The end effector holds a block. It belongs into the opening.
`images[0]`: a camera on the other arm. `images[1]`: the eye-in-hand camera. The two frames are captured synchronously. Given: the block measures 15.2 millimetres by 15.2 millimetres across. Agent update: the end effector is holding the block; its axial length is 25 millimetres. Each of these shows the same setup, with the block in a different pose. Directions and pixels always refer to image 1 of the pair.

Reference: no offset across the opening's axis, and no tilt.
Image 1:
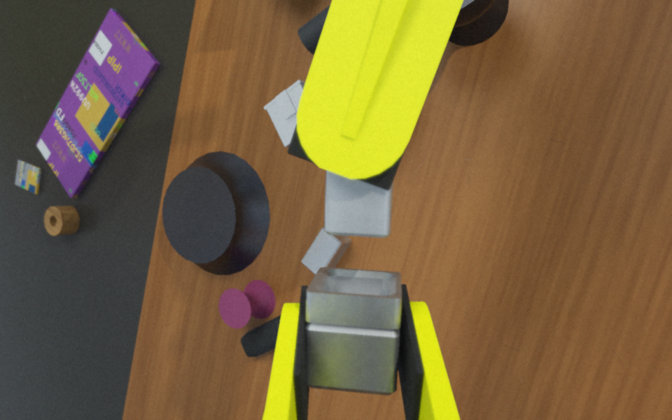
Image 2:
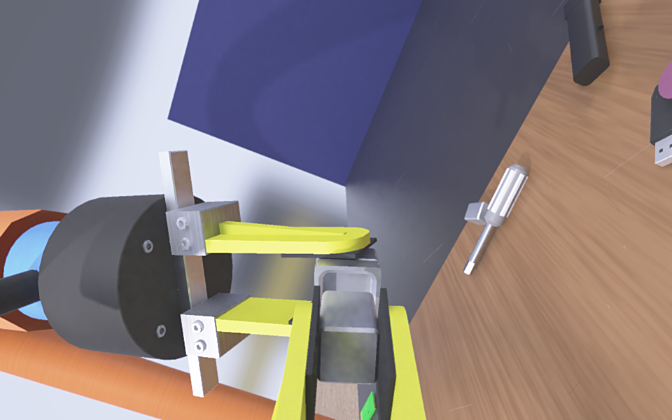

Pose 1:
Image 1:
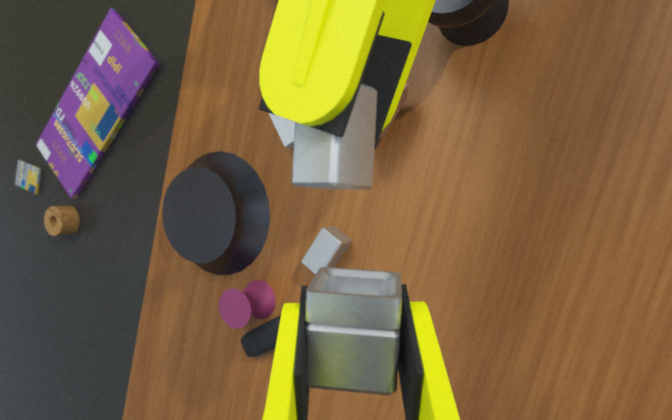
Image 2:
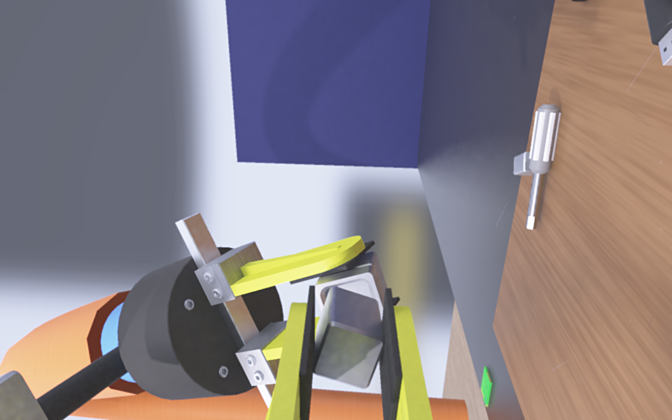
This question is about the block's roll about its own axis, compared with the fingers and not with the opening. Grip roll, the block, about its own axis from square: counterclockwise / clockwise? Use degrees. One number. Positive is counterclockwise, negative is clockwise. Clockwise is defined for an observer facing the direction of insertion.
-16
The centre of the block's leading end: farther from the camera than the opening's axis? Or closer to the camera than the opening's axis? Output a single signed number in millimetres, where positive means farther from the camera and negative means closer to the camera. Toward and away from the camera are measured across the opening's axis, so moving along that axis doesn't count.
+5
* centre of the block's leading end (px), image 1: (332, 187)
